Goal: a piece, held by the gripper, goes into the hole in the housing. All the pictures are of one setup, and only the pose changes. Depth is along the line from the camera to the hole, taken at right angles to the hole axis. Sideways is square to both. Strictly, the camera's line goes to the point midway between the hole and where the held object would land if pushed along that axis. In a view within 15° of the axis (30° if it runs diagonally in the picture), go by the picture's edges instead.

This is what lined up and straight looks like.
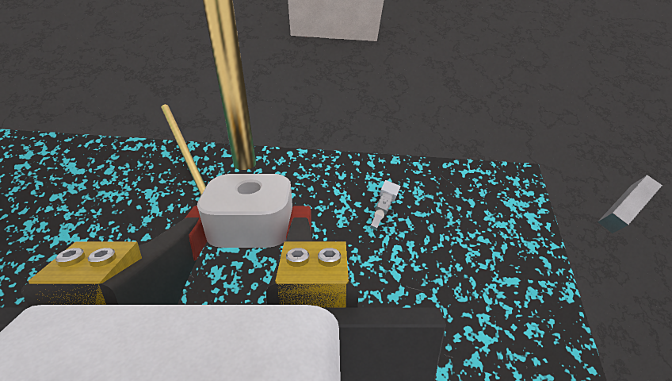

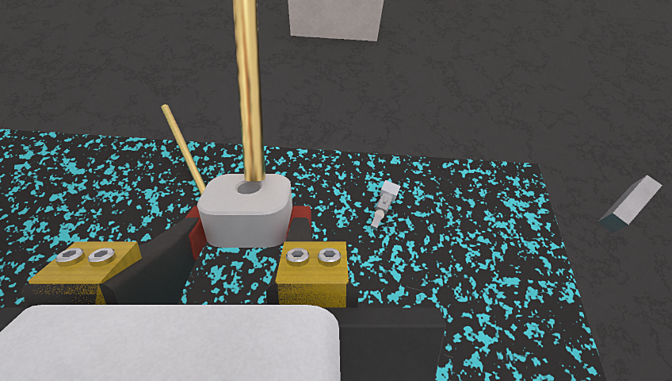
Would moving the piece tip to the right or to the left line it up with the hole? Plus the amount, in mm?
3 mm left
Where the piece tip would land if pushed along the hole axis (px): (255, 181)
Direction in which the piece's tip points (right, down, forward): [-0.01, 0.96, 0.28]

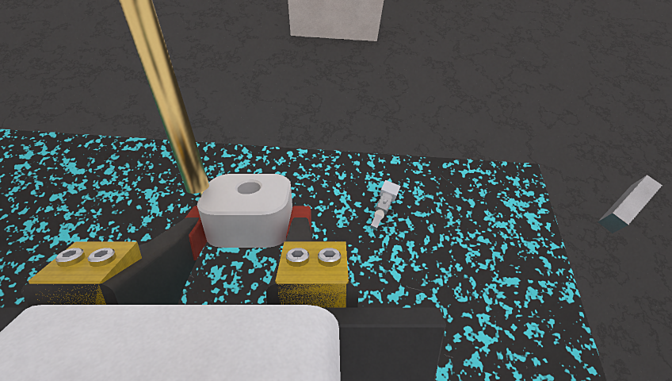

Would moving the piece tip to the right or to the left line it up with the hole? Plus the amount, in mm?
18 mm right
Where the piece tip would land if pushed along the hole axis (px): (199, 194)
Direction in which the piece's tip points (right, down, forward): [0.07, 0.84, 0.53]

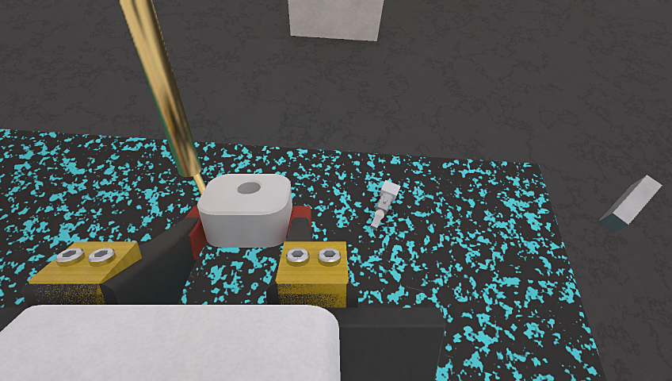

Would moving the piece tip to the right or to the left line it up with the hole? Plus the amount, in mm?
20 mm right
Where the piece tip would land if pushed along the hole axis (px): (194, 186)
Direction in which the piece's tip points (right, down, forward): [0.00, 0.78, 0.63]
